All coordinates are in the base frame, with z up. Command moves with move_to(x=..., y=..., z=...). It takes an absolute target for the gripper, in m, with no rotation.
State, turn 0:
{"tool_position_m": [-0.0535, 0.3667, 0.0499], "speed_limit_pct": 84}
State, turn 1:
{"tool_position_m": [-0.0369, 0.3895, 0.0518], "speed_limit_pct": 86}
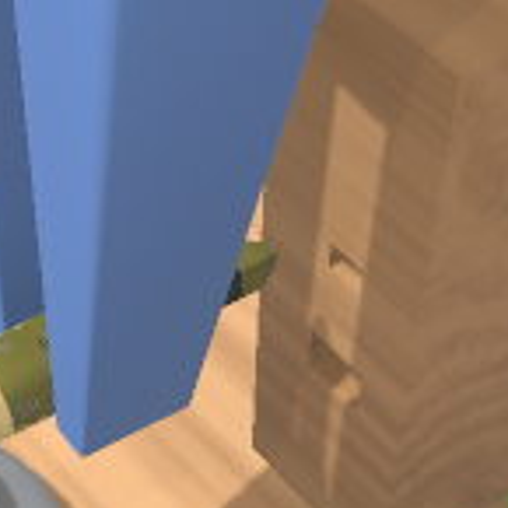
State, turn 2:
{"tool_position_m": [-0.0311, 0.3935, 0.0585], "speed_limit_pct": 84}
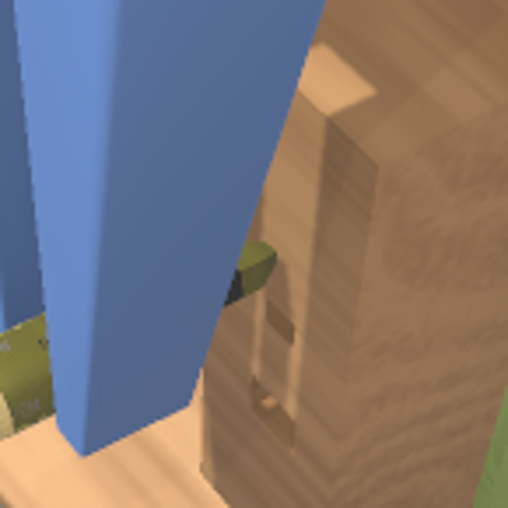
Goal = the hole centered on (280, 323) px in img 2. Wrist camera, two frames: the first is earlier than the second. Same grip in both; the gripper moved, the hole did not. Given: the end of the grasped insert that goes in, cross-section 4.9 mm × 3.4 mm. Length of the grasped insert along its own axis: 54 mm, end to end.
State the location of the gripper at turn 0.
[-0.0535, 0.3667, 0.0499]

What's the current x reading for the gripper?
-0.0311 m

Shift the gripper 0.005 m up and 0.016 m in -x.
move_to(x=-0.0471, y=0.3935, z=0.0635)
